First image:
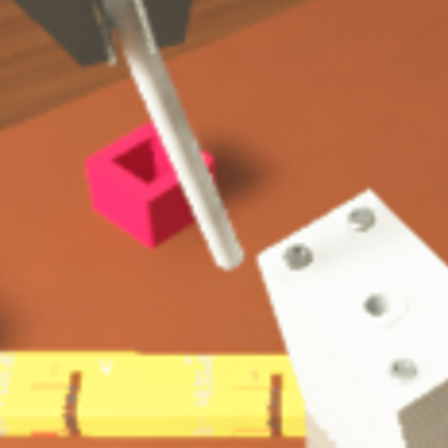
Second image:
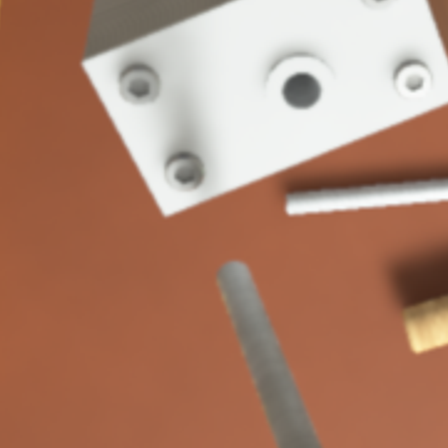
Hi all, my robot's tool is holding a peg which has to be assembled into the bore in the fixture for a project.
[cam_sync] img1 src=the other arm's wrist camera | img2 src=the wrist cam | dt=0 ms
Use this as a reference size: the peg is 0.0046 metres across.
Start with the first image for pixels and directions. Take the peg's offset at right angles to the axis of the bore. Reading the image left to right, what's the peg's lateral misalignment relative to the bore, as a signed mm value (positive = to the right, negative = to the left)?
-22.7 mm

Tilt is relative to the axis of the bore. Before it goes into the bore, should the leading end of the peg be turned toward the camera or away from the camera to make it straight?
toward

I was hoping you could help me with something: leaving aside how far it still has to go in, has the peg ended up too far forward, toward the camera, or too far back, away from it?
back

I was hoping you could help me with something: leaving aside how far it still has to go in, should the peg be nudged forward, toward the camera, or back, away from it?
forward
